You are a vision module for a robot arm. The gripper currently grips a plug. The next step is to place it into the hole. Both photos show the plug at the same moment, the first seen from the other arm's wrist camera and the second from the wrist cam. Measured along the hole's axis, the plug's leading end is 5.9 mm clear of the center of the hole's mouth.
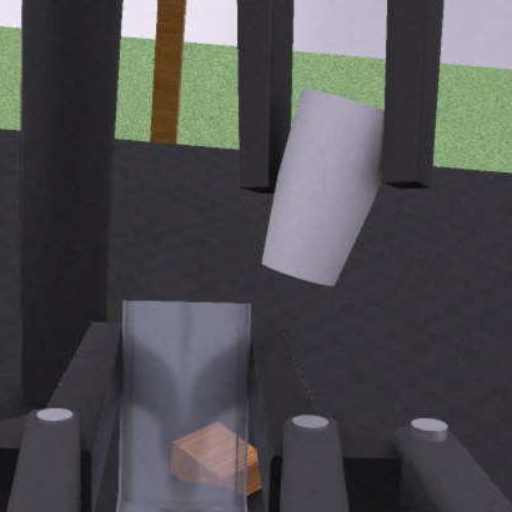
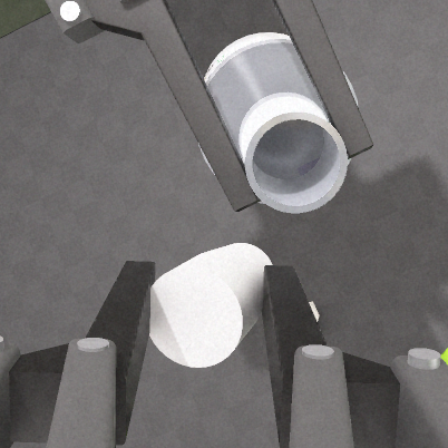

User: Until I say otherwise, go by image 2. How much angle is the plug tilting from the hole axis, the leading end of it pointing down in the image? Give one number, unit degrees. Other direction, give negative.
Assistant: 1

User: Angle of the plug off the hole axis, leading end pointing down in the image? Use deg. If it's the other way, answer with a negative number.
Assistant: 1

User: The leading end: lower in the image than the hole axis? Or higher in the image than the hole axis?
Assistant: Lower

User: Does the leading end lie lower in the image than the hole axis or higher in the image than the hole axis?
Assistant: Lower

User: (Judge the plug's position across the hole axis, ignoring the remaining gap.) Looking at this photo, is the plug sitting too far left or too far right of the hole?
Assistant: It's sitting too far left.

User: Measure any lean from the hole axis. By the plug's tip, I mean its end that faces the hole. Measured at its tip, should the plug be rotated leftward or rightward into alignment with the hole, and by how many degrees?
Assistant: Leftward, 18°

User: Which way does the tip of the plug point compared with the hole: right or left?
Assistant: Right
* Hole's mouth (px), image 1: (187, 302)
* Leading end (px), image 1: (297, 274)
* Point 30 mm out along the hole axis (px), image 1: (191, 130)
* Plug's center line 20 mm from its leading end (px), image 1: (330, 172)
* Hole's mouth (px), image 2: (296, 163)
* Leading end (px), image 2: (243, 274)
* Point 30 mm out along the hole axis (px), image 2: (308, 189)
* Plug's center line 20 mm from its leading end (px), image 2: (214, 299)
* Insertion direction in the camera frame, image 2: [0.02, -0.25, 0.97]
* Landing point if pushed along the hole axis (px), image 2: (242, 267)
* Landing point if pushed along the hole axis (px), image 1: (297, 305)
